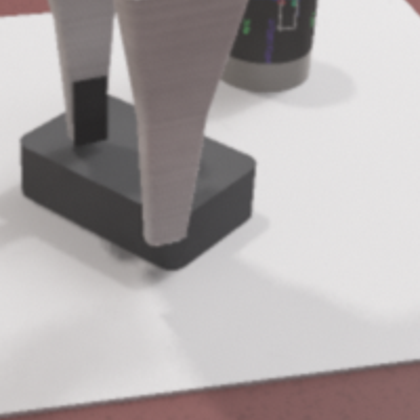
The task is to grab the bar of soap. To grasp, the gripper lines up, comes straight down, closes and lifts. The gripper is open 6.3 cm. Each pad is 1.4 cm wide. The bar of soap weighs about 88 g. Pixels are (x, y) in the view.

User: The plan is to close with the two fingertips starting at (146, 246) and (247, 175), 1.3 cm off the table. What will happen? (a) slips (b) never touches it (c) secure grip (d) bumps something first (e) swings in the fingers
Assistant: c
